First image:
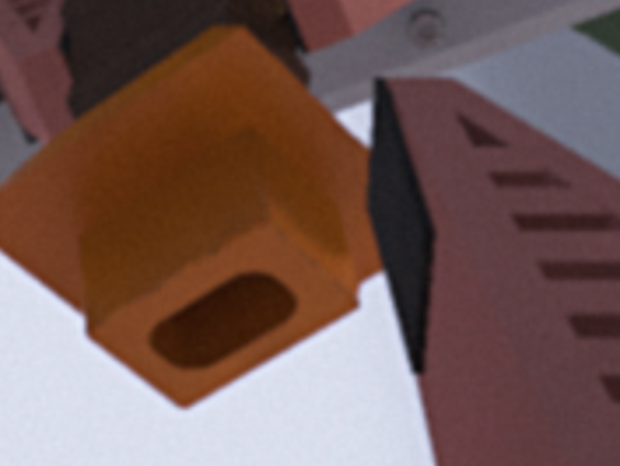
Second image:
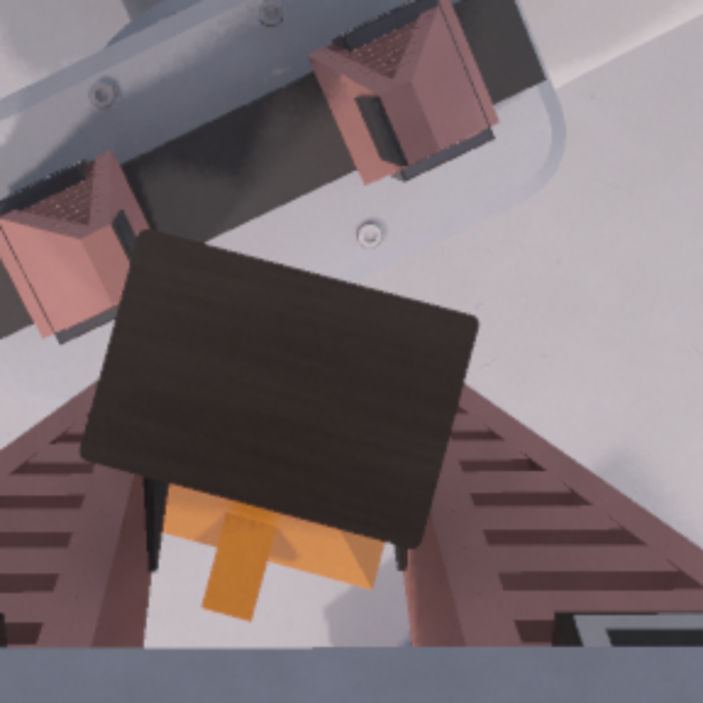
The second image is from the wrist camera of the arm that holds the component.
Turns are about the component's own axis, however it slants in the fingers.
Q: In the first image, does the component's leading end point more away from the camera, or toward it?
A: Toward

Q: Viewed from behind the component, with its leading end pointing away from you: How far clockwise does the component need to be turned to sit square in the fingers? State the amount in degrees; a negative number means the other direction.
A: -15

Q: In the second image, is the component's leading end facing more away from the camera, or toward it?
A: Away

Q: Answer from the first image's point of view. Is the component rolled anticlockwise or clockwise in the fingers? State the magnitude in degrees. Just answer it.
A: Anticlockwise, 15°
